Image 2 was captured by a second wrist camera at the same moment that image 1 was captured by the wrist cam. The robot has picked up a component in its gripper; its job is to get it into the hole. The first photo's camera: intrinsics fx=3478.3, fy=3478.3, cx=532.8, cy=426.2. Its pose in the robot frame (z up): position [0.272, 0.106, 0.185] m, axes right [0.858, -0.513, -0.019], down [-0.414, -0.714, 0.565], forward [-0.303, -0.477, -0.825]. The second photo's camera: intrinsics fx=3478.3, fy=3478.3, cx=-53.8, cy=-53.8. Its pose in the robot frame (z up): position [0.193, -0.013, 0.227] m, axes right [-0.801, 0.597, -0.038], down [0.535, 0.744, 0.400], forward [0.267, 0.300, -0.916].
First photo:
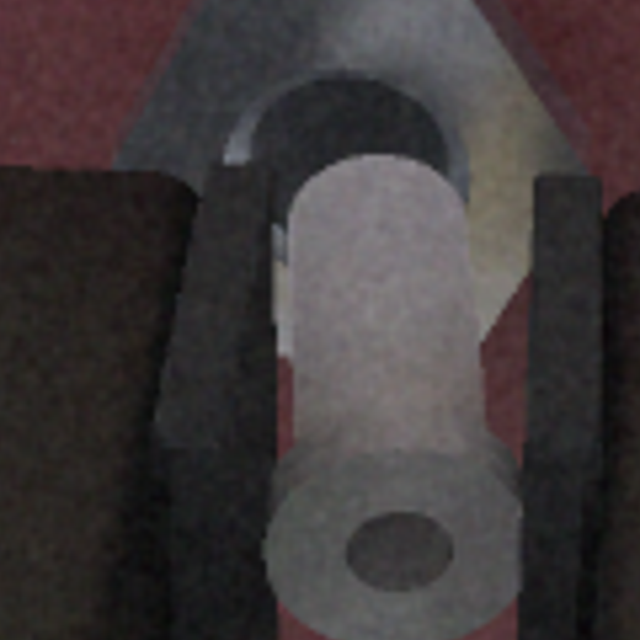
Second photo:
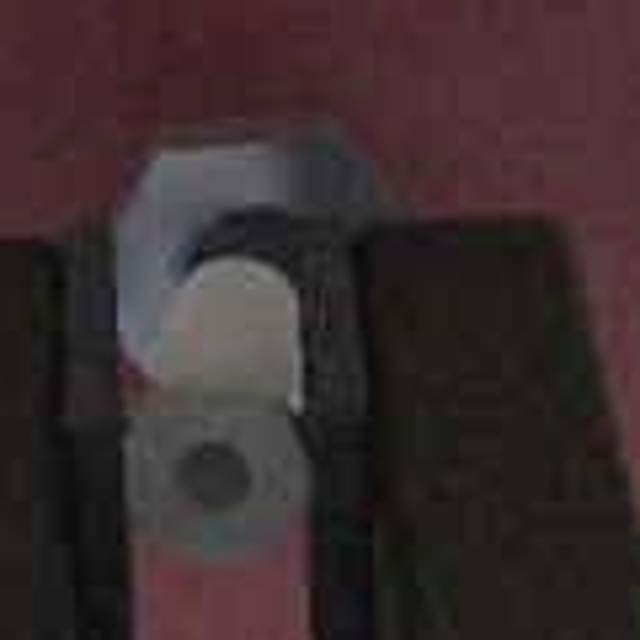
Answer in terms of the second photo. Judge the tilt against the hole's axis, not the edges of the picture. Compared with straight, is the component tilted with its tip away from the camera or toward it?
It's tilted with its tip away from the camera.
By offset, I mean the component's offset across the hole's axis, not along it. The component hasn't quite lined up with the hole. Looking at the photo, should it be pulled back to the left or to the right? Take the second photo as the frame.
It should be pulled back to the right.
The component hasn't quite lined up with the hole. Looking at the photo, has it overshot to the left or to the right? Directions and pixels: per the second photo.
It has overshot to the left.
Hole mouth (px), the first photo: [347, 177]
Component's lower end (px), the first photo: [376, 227]
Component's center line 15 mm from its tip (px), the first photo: [397, 520]
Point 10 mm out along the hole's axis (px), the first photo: [327, 333]
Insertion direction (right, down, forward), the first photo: [0.02, -0.56, 0.83]
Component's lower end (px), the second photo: [236, 317]
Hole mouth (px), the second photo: [259, 281]
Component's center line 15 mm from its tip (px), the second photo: [214, 462]
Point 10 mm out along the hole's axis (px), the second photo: [269, 390]
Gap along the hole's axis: 3.3 mm
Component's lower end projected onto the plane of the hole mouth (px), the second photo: [234, 283]
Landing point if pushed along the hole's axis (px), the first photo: [382, 178]
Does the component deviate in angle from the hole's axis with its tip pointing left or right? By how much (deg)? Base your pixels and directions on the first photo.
Left, 6°
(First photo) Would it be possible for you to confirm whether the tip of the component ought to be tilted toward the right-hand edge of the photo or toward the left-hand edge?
It ought to be tilted toward the right-hand edge.
